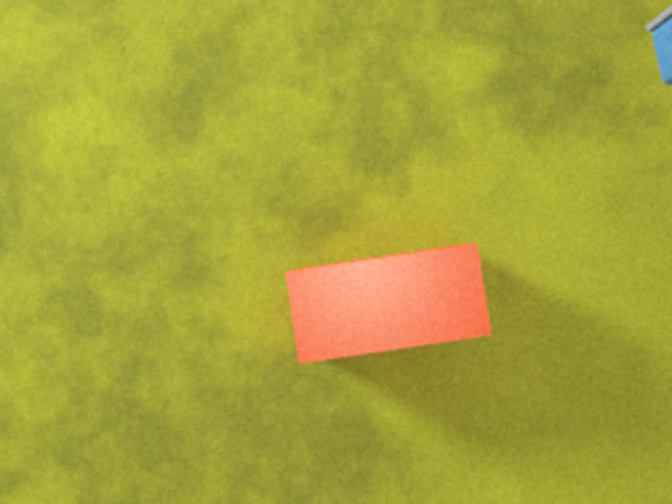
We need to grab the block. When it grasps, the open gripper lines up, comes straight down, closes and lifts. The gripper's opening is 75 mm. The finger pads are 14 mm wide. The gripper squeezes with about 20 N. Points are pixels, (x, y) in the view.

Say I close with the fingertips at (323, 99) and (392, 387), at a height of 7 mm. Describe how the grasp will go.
It's held firmly, and lifts cleanly.
